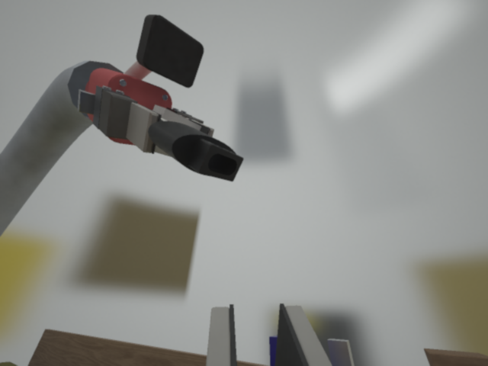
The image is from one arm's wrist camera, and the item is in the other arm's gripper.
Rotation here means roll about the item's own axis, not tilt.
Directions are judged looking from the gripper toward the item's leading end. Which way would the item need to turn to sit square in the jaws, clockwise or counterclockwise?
Clockwise
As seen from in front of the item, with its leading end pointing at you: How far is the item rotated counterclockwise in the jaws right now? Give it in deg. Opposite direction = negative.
-10
